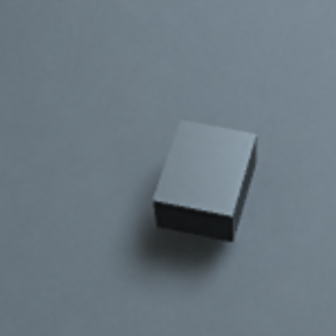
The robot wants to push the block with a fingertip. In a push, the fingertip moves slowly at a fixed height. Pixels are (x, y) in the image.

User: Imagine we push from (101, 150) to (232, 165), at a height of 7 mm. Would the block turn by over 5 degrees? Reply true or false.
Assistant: true
